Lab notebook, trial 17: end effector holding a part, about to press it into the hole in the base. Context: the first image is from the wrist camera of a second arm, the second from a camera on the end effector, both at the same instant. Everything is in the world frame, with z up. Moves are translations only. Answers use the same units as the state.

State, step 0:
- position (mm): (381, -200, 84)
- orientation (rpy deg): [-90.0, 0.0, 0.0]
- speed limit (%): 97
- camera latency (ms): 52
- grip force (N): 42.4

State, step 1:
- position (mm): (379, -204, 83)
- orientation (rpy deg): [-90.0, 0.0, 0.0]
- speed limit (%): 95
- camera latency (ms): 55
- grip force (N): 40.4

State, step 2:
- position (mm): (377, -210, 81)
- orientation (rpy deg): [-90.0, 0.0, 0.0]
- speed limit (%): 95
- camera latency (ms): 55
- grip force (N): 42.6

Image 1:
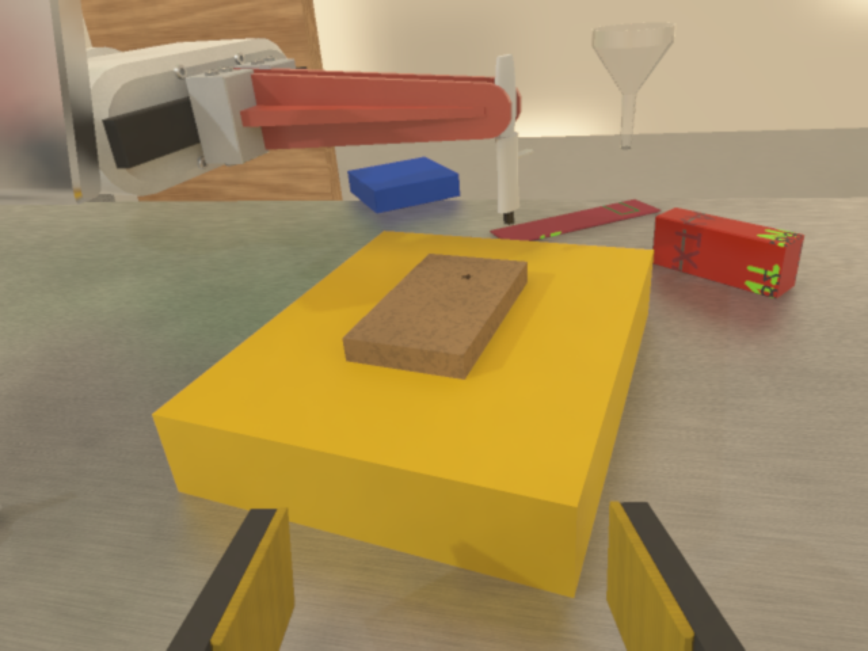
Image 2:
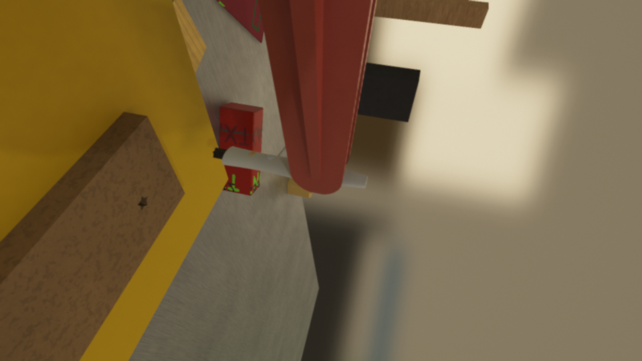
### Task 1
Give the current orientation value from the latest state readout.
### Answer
[-90.0, 0.0, 0.0]
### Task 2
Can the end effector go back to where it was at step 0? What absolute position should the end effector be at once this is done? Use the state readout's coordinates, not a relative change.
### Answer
(381, -200, 84)
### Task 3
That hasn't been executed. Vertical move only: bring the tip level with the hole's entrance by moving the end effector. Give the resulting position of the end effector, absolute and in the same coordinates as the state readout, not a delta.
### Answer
(377, -210, 73)
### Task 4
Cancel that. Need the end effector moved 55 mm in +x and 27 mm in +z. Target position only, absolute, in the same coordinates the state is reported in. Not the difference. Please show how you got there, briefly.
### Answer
Now at (377, -210, 81)
Move by (55, 0, 27)
x: 377 + 55 = 432
y: -210 + 0 = -210
z: 81 + 27 = 108
=> (432, -210, 108)
